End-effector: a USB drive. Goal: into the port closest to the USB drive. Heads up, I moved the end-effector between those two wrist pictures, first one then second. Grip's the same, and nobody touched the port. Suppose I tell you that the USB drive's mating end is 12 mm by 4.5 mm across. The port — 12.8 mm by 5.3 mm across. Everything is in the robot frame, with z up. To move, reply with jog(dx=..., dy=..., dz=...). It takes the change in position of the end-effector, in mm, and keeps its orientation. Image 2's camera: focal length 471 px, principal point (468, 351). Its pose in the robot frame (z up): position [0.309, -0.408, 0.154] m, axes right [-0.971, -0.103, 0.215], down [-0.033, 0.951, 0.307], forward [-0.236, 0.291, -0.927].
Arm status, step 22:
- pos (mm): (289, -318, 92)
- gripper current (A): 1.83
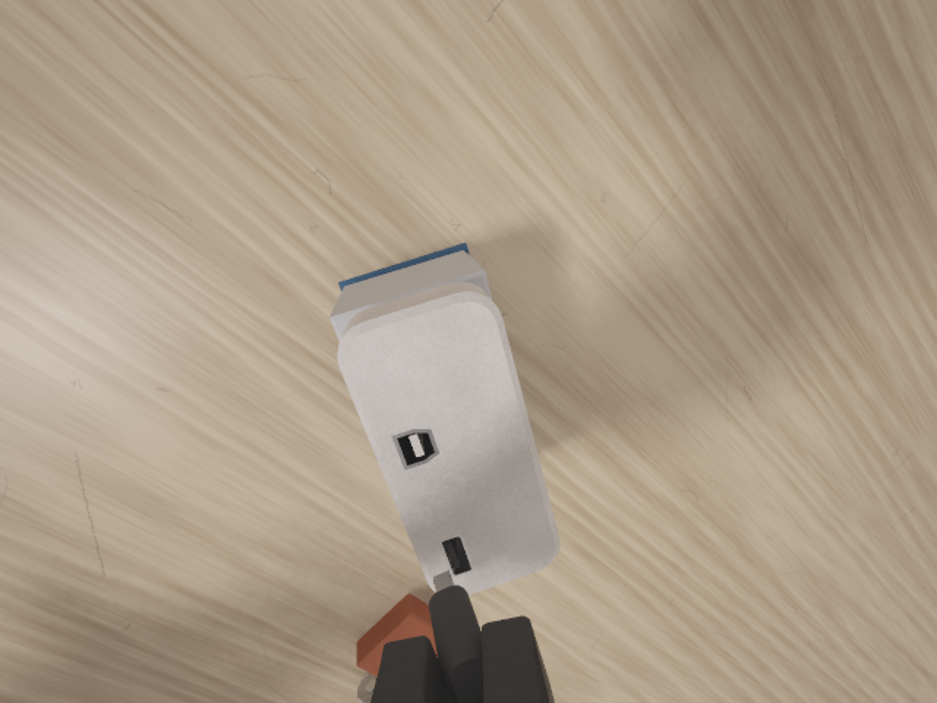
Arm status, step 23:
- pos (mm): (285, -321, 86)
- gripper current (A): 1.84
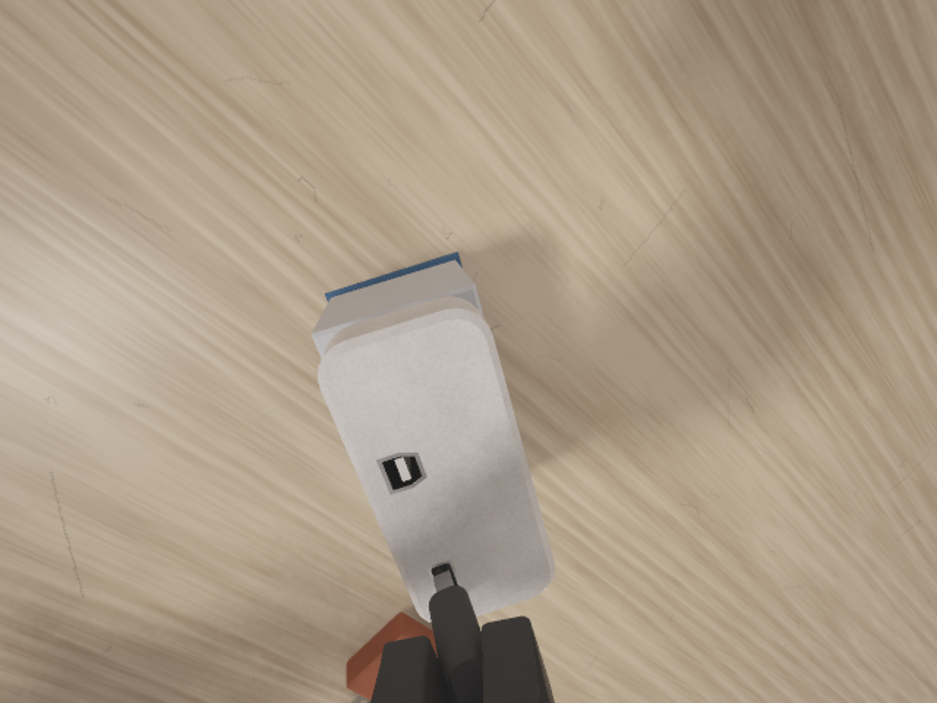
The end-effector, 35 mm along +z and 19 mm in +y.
jog(dx=0, dy=19, dz=35)
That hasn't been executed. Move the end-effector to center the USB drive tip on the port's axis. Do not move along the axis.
jog(dx=0, dy=0, dz=0)
